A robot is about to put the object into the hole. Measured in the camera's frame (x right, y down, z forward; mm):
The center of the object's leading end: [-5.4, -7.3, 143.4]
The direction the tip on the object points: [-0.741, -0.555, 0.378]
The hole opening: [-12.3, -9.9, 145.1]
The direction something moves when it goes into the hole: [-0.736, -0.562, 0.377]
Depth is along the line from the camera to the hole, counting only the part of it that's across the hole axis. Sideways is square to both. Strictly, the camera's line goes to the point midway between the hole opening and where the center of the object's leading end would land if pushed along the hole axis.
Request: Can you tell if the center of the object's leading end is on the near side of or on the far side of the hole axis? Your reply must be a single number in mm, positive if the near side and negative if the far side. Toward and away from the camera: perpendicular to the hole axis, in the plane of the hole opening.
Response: -1.1

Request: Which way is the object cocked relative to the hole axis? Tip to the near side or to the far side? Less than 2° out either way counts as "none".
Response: none

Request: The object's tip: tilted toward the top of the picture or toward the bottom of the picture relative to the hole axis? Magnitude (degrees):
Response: 1° down

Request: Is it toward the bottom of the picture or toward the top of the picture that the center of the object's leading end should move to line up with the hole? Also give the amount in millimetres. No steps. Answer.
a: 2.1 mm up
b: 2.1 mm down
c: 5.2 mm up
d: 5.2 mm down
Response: b
